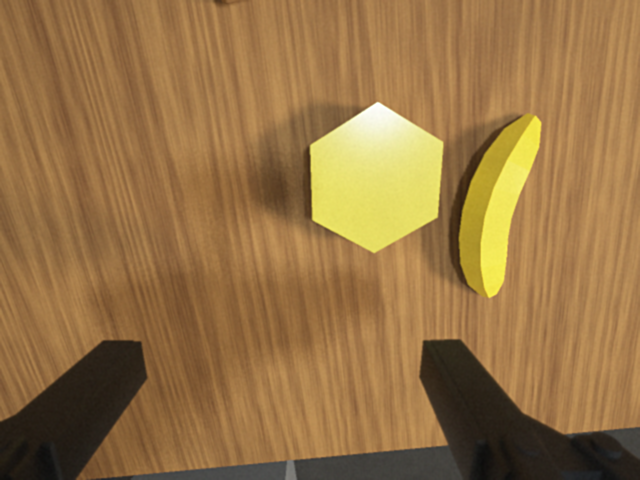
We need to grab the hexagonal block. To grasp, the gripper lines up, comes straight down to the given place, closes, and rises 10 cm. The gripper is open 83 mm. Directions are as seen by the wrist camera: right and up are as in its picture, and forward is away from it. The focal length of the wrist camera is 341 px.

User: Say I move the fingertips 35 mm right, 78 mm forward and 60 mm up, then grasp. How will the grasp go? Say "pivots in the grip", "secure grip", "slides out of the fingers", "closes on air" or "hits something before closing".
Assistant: secure grip

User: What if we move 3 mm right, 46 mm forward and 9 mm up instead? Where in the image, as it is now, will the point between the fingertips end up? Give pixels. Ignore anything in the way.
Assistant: [300, 301]

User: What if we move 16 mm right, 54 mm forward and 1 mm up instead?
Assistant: [330, 315]
